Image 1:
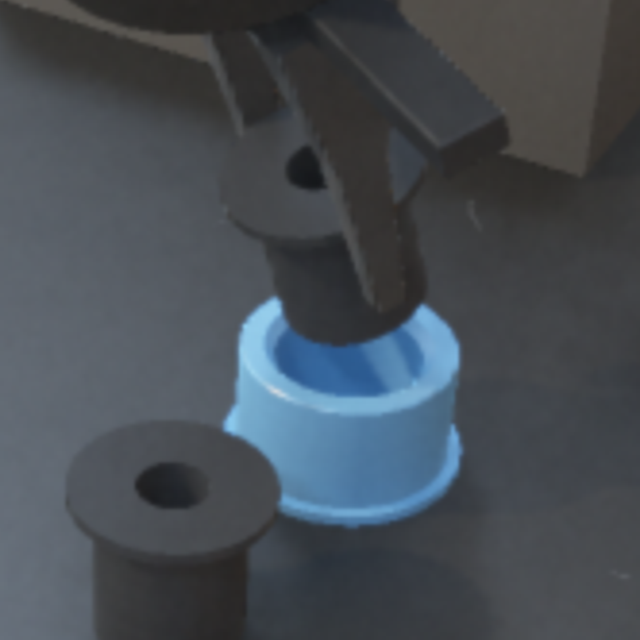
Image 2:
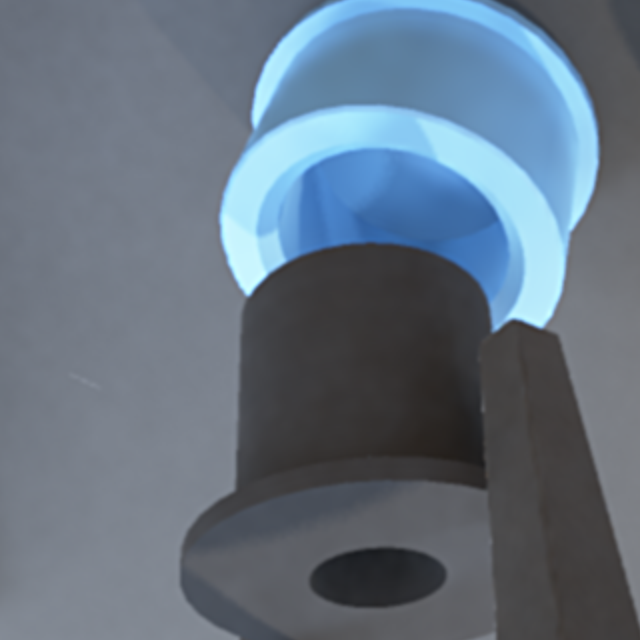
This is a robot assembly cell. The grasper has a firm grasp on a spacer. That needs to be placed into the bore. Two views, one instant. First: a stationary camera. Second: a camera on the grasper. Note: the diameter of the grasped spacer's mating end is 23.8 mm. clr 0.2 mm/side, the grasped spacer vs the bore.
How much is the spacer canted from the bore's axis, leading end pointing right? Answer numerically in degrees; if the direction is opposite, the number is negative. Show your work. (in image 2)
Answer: Leading end at [366, 324]
20 mm back along its center line: [375, 510]
If it were straight, that would be at [316, 484]
The difference has a component of 64.3 px right
At about 11.83 px/mm, that's 64.3 / 11.83 = 5.4 mm
Its back end leans asin(5.4 / 20) = 16° that way, so its leading end points left
Final answer: -16

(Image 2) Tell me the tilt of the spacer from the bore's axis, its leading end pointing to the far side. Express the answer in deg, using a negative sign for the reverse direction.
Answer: -7
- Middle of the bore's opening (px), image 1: [349, 346]
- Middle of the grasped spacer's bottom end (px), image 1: [354, 292]
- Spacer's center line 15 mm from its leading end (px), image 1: [336, 221]
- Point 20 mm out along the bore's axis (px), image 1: [358, 240]
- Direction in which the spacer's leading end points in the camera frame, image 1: [0.21, 0.58, 0.79]
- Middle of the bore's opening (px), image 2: [388, 257]
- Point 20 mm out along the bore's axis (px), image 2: [345, 397]
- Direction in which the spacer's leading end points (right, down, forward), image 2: [-0.06, -0.79, 0.61]
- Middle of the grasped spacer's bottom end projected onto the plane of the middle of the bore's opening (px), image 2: [387, 258]
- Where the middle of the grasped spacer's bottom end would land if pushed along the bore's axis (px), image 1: [349, 345]

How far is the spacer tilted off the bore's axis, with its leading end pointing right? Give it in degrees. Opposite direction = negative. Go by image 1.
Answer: 14
